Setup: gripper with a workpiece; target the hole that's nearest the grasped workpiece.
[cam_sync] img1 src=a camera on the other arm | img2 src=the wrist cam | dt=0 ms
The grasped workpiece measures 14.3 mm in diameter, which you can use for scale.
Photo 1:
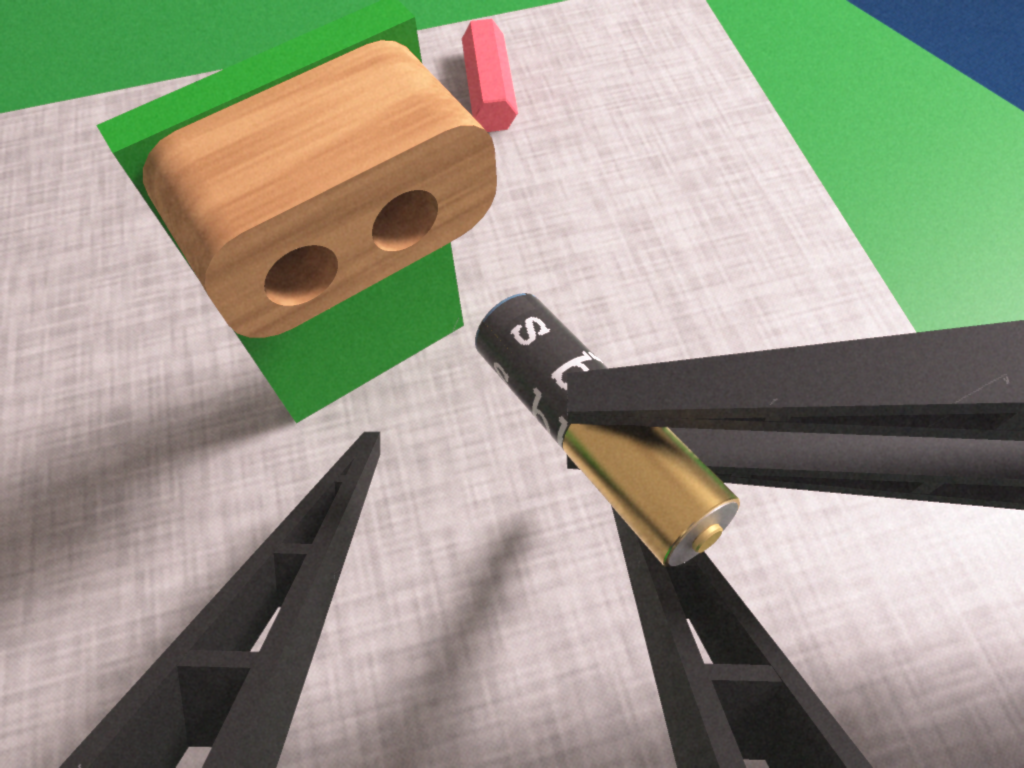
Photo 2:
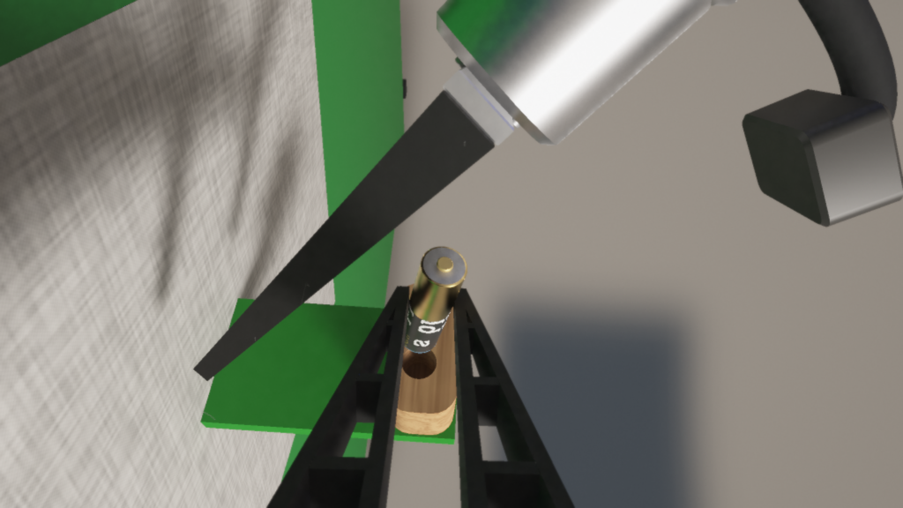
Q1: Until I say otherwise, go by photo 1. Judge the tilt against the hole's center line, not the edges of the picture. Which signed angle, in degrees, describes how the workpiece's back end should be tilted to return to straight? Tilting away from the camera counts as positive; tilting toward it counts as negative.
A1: +8°
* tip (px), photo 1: (507, 325)
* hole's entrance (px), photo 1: (405, 221)
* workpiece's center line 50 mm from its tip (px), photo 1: (703, 534)
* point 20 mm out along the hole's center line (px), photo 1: (460, 289)
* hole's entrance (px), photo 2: (419, 362)
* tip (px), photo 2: (419, 335)
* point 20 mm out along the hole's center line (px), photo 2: (419, 342)
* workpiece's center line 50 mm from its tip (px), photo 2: (444, 265)
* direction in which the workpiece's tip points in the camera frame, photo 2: [-0.19, 0.54, 0.82]
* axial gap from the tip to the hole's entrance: 31 mm
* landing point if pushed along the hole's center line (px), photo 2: (418, 368)
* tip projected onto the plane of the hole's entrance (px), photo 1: (417, 214)
